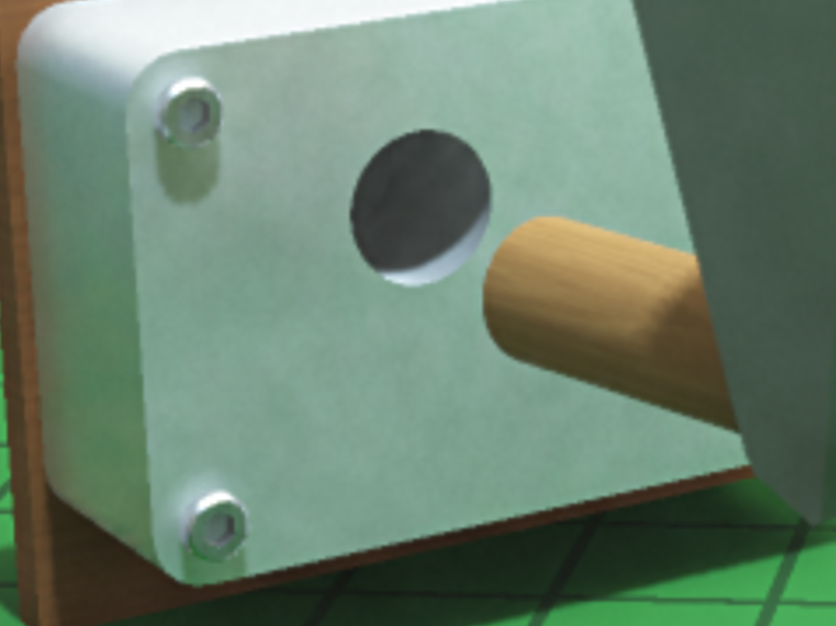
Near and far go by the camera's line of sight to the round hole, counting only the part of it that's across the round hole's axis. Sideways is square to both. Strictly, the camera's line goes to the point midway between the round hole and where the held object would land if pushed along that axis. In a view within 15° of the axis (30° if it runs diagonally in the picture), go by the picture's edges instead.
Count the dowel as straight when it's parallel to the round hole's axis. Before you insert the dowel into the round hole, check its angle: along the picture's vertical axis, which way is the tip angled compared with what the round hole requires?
Down
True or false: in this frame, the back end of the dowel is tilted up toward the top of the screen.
True
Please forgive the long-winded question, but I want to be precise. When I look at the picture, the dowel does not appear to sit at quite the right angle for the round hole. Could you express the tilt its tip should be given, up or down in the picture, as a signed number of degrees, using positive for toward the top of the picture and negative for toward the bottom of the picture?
+5°
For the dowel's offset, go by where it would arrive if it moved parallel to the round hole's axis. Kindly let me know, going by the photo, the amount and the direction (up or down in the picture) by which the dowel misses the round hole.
Down, 2.2 mm
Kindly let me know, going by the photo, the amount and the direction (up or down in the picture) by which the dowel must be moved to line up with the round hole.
Up, 2.2 mm
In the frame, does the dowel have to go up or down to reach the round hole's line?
It has to go up in the frame.
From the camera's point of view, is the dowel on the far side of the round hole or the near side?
The near side
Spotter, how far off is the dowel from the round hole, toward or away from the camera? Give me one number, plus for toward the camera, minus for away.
+1.0 mm
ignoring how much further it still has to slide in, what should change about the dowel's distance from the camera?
make it farther
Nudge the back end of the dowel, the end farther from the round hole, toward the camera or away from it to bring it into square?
Toward the camera
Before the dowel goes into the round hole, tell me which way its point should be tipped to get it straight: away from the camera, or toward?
Away
